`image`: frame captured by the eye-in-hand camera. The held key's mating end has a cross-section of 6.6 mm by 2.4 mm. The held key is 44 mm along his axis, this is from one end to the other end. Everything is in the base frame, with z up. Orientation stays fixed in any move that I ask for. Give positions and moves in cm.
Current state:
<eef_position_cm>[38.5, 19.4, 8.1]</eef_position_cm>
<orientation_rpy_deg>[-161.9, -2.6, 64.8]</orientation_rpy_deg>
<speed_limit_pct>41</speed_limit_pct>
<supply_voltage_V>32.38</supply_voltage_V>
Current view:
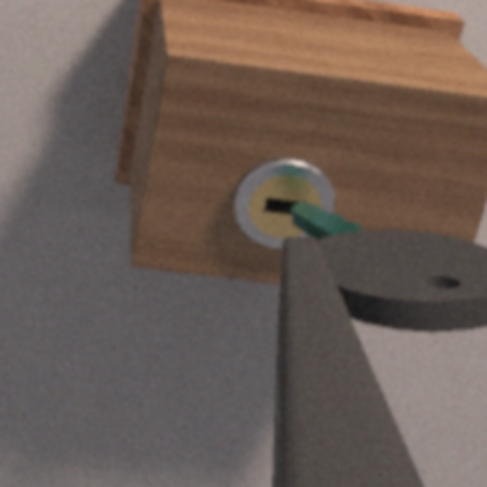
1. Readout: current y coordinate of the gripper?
19.4
